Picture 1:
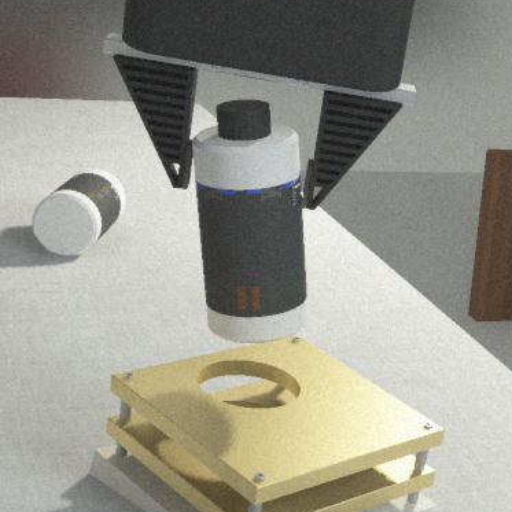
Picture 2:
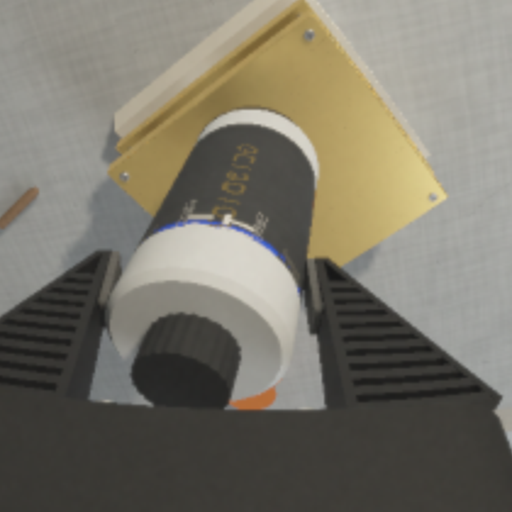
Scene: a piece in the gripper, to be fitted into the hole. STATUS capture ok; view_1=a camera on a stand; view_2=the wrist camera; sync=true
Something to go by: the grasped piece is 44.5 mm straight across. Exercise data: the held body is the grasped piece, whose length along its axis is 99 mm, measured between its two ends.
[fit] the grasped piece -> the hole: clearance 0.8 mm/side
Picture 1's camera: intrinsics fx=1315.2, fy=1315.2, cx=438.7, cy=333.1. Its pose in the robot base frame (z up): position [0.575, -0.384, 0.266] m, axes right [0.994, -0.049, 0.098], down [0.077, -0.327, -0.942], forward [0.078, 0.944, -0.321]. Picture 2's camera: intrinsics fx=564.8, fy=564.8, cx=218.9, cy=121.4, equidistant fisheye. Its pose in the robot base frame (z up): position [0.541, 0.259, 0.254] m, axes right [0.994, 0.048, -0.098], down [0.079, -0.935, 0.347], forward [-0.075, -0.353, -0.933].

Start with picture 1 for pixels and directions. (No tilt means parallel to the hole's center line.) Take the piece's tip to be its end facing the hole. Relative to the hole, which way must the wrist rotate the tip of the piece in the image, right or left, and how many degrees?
Left, 11 degrees
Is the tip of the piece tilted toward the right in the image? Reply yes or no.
yes
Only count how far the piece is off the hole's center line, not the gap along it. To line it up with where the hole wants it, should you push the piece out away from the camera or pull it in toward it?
Pull in
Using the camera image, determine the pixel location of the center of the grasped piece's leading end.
(258, 324)
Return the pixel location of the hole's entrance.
(249, 383)
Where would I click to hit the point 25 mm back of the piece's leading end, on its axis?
(254, 272)
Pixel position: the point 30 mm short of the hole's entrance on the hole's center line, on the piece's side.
(258, 322)
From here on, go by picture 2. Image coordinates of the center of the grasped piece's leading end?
(255, 165)
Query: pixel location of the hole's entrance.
(251, 158)
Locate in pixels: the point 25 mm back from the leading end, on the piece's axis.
(243, 203)
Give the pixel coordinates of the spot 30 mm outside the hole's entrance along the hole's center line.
(253, 200)
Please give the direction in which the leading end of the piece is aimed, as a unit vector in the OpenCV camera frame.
[0.21, -0.41, 0.89]
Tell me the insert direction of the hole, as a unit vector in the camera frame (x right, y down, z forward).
[0.02, -0.44, 0.90]
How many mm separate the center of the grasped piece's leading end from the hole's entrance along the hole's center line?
24.0 mm
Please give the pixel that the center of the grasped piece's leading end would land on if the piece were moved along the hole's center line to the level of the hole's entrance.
(253, 134)
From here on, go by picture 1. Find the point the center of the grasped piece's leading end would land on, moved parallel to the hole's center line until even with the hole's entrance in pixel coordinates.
(251, 372)
